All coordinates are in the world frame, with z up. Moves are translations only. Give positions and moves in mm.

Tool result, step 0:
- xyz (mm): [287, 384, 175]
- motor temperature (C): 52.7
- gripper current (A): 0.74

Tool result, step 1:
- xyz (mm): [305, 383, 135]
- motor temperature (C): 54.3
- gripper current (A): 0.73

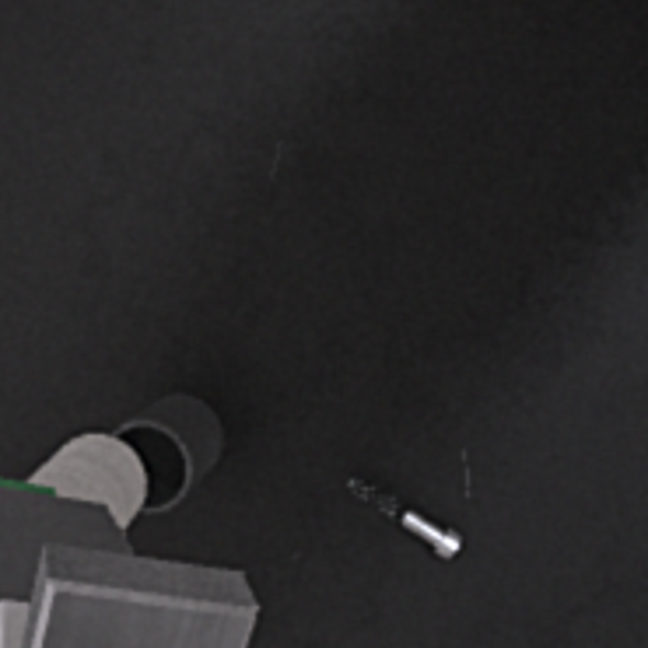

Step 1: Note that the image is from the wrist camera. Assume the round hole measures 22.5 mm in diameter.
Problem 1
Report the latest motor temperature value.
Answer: 54.3 C

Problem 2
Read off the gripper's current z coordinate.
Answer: 135
